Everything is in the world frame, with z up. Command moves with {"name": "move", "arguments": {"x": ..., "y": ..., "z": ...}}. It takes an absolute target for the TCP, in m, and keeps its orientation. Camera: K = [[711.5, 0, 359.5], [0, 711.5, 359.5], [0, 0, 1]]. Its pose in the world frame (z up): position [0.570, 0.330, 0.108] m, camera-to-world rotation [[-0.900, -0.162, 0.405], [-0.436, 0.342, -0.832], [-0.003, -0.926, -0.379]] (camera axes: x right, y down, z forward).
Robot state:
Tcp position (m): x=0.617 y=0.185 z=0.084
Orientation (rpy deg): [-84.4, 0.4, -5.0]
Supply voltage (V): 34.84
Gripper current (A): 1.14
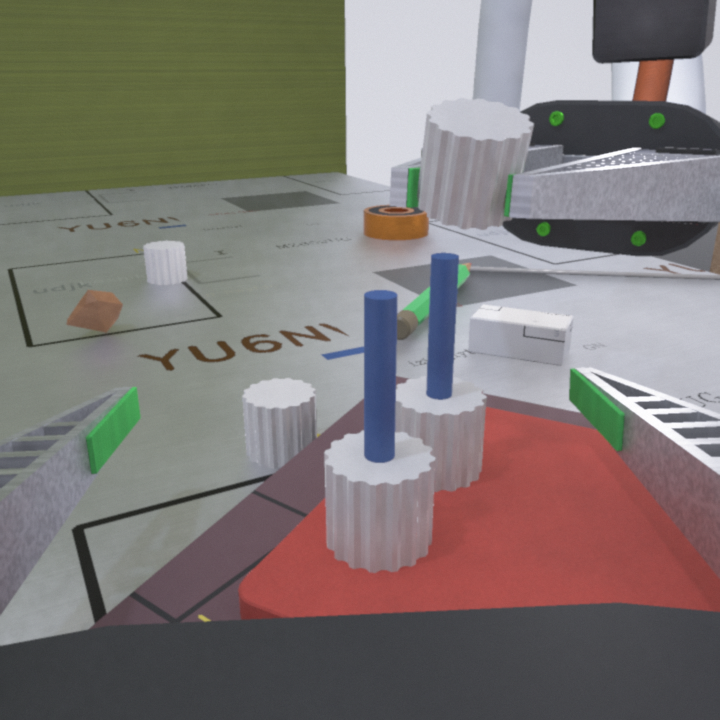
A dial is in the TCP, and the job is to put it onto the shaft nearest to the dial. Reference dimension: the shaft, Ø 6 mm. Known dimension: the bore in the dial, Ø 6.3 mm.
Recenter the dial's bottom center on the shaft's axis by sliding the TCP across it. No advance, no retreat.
{"name": "move", "arguments": {"x": 0.618, "y": 0.195, "z": 0.084}}
